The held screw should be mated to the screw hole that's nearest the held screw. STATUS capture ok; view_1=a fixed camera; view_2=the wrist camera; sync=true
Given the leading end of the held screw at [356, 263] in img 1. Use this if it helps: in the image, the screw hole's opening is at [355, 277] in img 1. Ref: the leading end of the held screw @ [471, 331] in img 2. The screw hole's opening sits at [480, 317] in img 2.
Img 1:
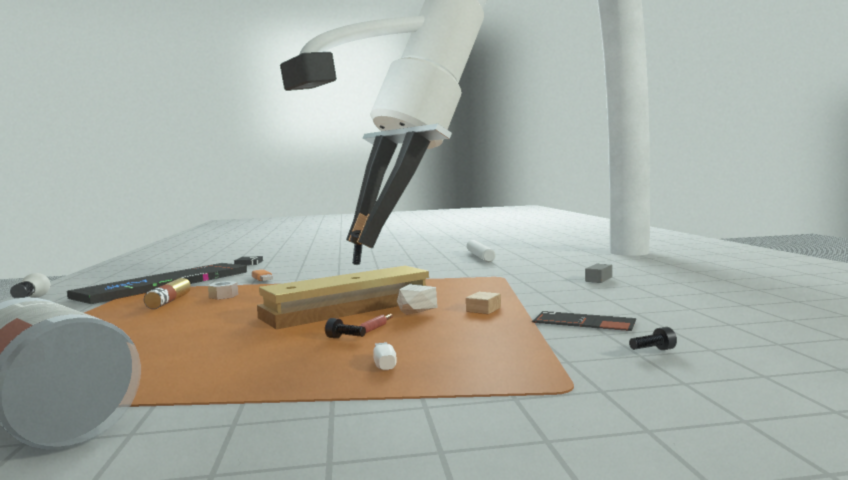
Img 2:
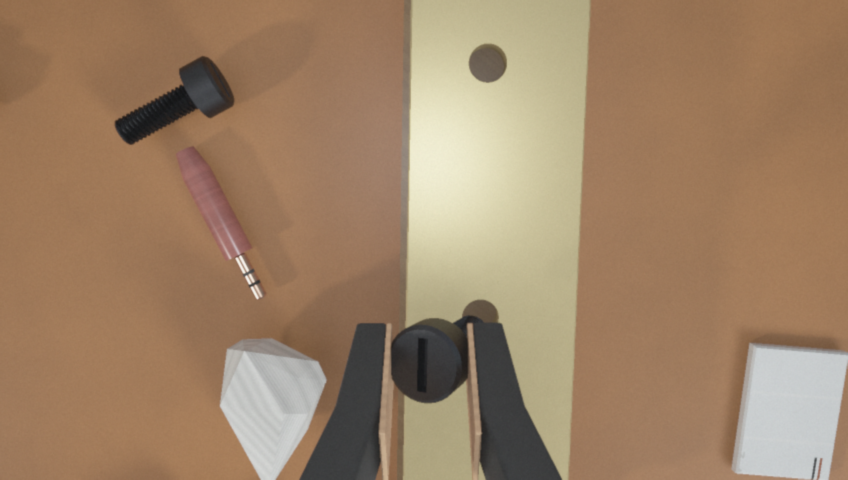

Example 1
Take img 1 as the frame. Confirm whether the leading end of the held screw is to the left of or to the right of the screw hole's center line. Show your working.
Leading end at [356, 263], screw hole at [355, 277]
Gap along the axis ≈ 14.0 mm
Pushed straight in, it lands at [357, 278]
Its miss has a component of 1.5 px right
Scale that way ≈ 1.09 px/mm
Offset = 1.5 / 1.09 = 1.4 mm
So: right

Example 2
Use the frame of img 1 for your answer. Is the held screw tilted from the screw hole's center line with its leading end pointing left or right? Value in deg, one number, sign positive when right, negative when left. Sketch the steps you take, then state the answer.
Leading end at [356, 263]
30 mm back along its center line: [359, 234]
If it were straight, that would be at [354, 230]
The difference has a component of 4.8 px right
At about 1.12 px/mm, that's 4.8 / 1.12 = 4.3 mm
Its rear end leans asin(4.3 / 30) = 8° that way, so its leading end points left
So: -8

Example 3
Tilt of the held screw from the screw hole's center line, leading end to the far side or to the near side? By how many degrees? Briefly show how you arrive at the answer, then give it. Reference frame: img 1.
If it were straight, the held screw would be seen about 81° from end-on
It's seen about 61° from end-on
Its rear end leans 81 - 61 = 20° to the near side, so its leading end points to the far side
So: far side, 20°

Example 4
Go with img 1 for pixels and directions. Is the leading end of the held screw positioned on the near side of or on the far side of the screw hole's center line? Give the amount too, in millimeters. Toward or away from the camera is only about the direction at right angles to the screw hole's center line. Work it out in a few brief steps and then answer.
Img 1: leading end at [356, 263], screw hole at [355, 277]
Img 2: leading end at [471, 331], screw hole at [480, 317]
Let g be the gap along the axis, d the offset away from img 1's camera, and s the offset to the right in img 1
s ≈ 1.4 mm
In img 1 it looks 13.3 mm out along the axis: 0.98 g + 0.19 d = 13.3
In img 2 it looks -2.9 mm across the axis (right is positive): 0.69 d - 0.72 s = -2.9
Solving: g = 14.1 mm, d = -2.7 mm
So: near side, 2.7 mm

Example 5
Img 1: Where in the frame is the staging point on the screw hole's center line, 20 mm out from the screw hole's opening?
[354, 256]

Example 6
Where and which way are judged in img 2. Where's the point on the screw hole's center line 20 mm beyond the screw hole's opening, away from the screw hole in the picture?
[487, 338]

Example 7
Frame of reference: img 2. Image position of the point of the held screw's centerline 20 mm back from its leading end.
[441, 351]

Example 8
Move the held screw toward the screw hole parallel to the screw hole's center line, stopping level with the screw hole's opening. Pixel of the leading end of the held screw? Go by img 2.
[468, 317]

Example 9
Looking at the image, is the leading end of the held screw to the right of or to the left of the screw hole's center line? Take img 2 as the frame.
left

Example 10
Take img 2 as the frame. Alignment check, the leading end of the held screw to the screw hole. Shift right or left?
right
